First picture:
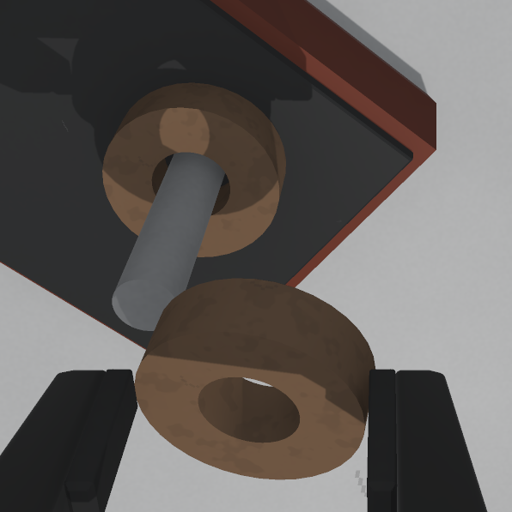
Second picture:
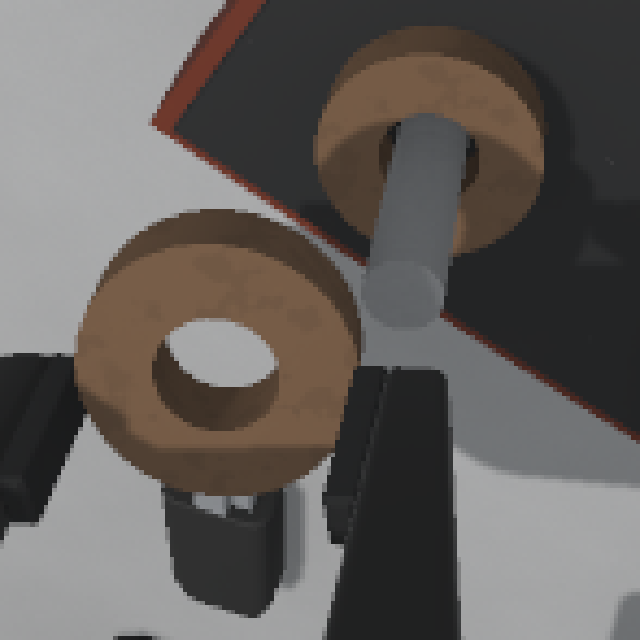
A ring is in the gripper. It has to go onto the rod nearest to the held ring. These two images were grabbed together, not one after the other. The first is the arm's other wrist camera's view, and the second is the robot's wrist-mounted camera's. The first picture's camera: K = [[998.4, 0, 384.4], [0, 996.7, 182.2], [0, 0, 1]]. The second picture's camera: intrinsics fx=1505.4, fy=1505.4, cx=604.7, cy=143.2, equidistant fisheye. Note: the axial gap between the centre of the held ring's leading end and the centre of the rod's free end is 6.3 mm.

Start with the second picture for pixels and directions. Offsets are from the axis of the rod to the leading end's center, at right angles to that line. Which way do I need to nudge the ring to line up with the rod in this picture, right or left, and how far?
Right, 13 mm

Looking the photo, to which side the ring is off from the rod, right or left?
Left

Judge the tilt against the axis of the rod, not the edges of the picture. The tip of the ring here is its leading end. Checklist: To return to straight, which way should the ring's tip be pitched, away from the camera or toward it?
The tip should be pitched 9° toward the camera.

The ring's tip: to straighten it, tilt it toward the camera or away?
Toward, by 9°.

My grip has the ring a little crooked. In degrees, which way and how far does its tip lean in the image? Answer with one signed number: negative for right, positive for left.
3°

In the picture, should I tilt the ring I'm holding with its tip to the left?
No

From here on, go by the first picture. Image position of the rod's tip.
(145, 305)

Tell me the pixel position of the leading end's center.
(266, 355)

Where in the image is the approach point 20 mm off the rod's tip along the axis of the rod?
(88, 453)

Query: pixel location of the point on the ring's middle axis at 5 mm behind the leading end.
(253, 395)

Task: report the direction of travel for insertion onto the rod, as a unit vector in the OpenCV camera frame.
[0.04, -0.54, 0.84]

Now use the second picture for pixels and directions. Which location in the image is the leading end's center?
(226, 334)

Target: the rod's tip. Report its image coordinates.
(402, 295)

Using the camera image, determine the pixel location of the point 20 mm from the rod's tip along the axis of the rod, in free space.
(374, 453)

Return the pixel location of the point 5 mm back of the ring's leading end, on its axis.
(218, 365)

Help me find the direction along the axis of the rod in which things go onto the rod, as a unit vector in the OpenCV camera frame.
[-0.01, -0.47, 0.88]

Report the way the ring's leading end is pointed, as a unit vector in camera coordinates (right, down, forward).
[-0.11, -0.35, 0.93]

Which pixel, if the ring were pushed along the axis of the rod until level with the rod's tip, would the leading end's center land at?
(241, 290)

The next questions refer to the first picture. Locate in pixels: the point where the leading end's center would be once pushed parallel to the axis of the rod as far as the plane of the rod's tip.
(274, 313)
